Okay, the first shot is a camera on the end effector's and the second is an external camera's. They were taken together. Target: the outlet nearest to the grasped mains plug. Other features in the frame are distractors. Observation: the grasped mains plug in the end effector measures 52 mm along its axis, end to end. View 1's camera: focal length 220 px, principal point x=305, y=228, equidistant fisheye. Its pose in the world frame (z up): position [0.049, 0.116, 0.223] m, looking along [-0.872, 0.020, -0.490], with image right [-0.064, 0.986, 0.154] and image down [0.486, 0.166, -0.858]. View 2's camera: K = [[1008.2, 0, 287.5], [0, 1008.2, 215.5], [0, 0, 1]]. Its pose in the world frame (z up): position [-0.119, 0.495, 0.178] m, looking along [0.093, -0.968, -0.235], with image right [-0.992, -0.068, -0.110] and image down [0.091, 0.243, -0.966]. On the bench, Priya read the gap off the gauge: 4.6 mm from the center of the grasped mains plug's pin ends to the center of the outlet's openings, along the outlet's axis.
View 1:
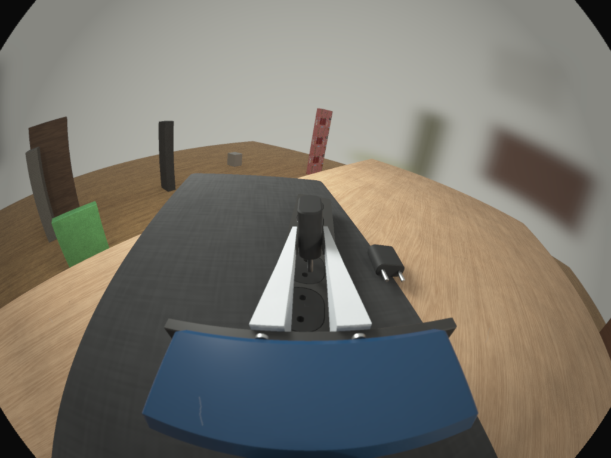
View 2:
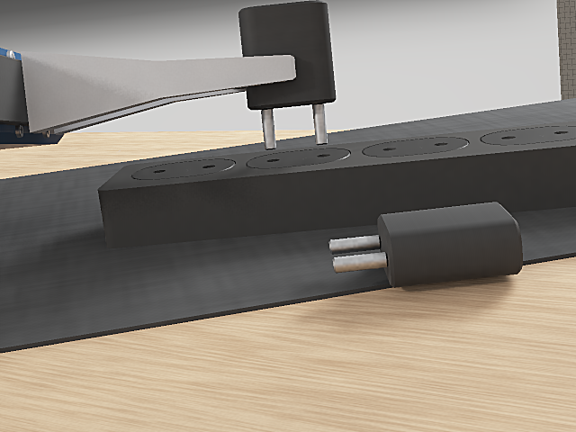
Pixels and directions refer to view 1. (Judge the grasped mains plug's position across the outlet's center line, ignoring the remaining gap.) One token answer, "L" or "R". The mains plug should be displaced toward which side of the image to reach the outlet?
L
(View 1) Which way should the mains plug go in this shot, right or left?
It should go left.
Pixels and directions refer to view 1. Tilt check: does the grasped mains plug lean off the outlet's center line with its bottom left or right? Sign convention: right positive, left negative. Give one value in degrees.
9.8
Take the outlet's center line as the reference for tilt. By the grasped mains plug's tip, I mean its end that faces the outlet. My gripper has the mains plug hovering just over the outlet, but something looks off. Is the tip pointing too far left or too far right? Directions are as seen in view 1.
Too far right.
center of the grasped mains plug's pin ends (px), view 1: x=310, y=263
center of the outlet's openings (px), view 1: x=305, y=267
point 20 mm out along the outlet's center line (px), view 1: x=309, y=247
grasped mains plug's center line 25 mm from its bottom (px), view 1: x=310, y=236
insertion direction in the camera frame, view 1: [-0.15, 0.86, 0.49]
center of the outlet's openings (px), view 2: x=298, y=158
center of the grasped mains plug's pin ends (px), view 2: x=296, y=147
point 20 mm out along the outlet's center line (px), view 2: x=292, y=104
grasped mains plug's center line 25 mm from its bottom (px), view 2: x=289, y=79
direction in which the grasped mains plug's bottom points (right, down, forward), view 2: [0.10, 0.99, 0.07]
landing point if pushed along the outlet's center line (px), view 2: x=297, y=159
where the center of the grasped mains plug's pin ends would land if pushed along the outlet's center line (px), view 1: x=309, y=267
